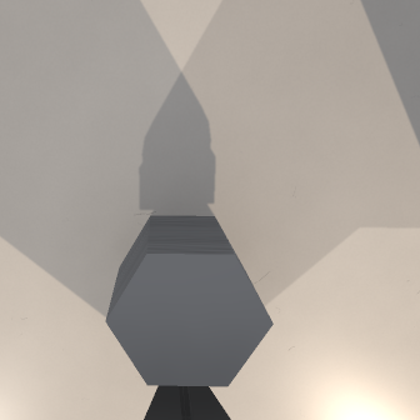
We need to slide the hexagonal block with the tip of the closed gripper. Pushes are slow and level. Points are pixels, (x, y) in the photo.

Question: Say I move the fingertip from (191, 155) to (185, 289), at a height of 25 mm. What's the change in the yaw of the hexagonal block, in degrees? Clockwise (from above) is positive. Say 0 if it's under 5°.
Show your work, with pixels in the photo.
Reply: In the photo, it goes mostly down.
The center of mass is at (184, 291). Projected to the push's height, it's at (185, 298).
The push's line passes through the center of mass.
Pushing down, through the center of mass, slides it with almost no turn.
Answer: 0
